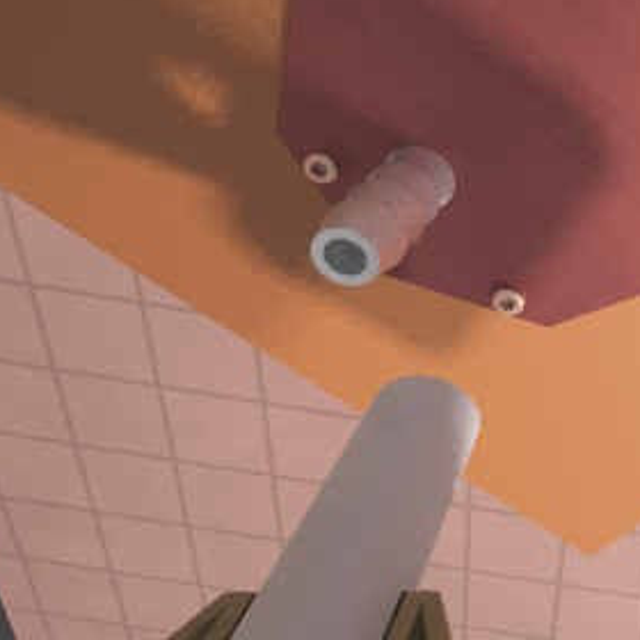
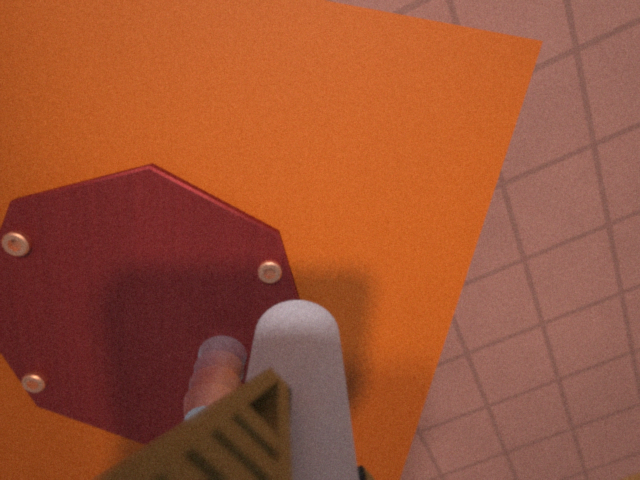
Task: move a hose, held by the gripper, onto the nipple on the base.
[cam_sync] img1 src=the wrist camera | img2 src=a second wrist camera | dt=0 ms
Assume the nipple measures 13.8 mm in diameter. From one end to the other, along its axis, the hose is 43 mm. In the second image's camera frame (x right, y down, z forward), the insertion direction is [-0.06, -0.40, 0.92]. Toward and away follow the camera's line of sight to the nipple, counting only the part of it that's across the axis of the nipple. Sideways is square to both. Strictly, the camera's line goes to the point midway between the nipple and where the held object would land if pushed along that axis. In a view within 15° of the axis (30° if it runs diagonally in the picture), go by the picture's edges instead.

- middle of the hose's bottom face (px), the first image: (427, 414)
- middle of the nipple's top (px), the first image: (345, 257)
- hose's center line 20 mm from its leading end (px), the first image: (371, 530)
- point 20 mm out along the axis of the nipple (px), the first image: (256, 352)
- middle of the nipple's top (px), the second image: (207, 423)
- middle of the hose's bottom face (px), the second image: (297, 336)
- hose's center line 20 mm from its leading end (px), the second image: (295, 402)
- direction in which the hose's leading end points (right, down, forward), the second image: [-0.03, -0.37, 0.93]
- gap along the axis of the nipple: 0.5 mm
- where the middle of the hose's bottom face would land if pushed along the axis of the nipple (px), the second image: (297, 334)
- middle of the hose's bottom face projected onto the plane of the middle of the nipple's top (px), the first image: (428, 412)

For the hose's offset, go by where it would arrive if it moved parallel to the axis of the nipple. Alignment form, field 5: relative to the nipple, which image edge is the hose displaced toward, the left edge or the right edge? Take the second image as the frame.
Right edge

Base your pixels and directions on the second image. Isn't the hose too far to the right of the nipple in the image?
Yes

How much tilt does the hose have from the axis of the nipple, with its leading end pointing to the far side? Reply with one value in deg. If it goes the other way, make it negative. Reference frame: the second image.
2

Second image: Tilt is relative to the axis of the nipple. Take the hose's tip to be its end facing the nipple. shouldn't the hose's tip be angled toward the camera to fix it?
yes

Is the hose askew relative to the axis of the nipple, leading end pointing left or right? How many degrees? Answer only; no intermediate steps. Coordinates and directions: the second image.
right, 2°

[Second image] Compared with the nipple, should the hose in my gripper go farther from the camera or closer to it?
It should go farther from the camera.

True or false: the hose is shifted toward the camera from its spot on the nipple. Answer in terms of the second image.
True

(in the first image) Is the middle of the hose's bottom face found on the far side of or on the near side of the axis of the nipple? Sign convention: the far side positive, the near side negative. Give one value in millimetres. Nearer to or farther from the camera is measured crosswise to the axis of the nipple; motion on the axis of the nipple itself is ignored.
20.8

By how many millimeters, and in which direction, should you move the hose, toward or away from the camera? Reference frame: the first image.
20.8 mm toward the camera

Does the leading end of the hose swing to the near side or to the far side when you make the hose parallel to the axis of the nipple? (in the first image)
near side
